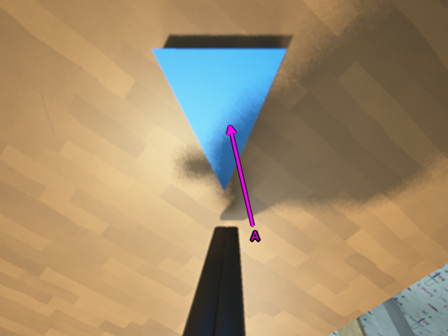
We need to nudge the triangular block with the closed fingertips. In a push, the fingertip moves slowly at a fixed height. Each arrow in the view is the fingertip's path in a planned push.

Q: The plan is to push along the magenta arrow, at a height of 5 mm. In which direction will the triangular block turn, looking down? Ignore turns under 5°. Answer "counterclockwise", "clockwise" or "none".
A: clockwise
